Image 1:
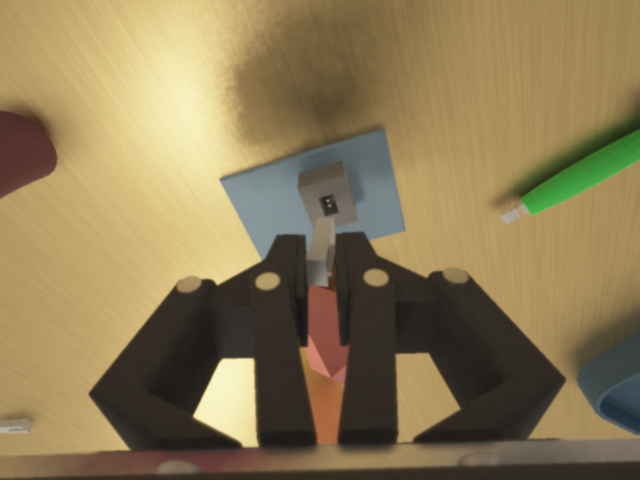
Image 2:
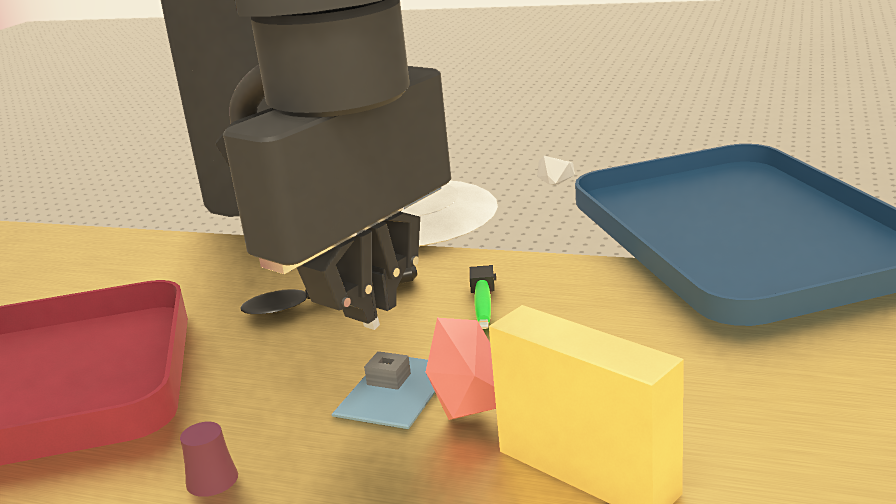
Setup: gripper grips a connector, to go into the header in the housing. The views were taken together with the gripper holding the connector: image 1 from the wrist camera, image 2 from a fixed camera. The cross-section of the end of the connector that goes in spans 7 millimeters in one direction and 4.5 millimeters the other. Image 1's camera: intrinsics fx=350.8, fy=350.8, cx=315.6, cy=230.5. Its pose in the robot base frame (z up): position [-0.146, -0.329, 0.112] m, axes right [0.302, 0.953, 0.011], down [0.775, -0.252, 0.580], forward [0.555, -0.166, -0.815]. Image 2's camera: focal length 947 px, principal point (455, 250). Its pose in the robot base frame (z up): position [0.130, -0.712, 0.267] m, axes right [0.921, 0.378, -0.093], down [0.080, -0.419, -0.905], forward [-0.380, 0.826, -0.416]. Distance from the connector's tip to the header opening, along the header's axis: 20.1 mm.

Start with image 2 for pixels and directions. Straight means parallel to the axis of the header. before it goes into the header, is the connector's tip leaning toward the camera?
no

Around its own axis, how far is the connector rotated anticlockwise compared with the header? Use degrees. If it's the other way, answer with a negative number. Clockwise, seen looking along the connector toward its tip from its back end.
-14

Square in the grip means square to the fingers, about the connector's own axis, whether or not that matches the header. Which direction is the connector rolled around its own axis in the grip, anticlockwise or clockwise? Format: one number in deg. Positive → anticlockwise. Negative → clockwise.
2

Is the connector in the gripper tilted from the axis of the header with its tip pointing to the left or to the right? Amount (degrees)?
5° right

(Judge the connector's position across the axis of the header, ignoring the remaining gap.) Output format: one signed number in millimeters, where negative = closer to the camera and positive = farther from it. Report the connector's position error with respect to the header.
2.8

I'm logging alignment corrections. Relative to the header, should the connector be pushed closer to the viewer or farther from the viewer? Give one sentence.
It should be pushed closer to the viewer.

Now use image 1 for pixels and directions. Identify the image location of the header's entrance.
(328, 205)

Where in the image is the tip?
(326, 227)

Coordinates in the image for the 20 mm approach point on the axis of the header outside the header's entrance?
(331, 242)

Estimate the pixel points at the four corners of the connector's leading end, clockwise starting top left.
(317, 216), (334, 217), (335, 237), (319, 236)

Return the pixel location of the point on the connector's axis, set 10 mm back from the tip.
(321, 251)

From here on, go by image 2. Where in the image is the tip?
(372, 326)

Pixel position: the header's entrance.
(386, 361)

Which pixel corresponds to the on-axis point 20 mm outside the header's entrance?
(381, 327)

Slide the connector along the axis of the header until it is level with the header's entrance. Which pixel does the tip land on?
(377, 359)

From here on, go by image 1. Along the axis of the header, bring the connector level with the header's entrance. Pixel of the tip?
(324, 191)

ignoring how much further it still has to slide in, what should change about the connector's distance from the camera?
make it farther

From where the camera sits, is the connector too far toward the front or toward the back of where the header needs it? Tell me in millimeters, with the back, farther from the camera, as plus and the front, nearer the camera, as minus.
-5.4 mm
